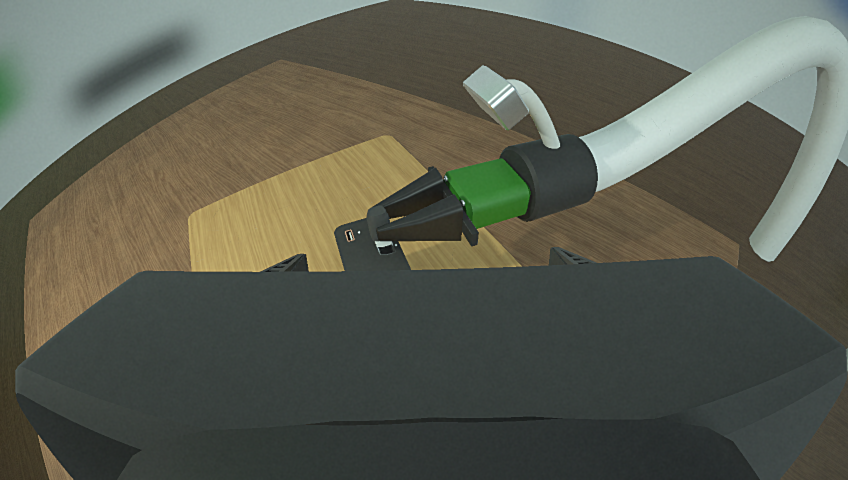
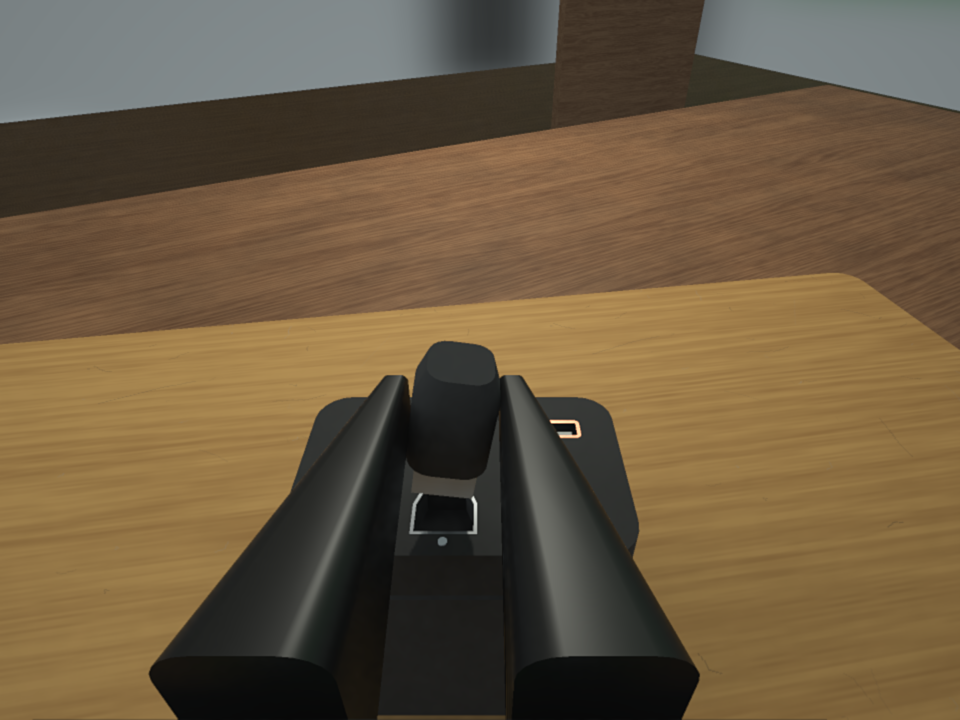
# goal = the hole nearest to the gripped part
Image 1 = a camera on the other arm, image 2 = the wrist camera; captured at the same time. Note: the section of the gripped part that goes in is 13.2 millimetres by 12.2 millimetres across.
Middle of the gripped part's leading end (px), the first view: [382, 241]
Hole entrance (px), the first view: [386, 248]
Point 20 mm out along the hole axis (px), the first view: [383, 232]
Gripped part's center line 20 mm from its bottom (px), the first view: [378, 222]
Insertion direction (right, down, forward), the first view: [0.04, 0.67, 0.74]
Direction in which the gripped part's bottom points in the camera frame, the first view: [0.08, 0.77, 0.63]
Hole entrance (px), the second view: [444, 508]
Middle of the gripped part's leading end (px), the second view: [443, 474]
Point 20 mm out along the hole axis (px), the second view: [441, 446]
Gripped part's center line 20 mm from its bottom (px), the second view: [454, 408]
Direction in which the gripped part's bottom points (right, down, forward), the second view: [-0.15, 0.79, 0.59]
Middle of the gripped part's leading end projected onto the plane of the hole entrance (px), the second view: [444, 501]
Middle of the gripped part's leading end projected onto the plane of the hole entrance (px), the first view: [383, 249]
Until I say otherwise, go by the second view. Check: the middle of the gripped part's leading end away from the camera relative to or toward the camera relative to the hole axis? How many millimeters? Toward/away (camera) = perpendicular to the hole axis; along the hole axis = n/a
2 mm away
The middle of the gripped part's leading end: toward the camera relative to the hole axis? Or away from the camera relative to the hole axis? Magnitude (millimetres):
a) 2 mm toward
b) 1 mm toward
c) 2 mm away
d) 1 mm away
c
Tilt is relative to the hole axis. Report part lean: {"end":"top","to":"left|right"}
{"end":"top","to":"right"}
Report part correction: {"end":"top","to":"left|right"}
{"end":"top","to":"left"}
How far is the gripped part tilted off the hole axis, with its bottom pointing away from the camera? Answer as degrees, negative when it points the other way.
1
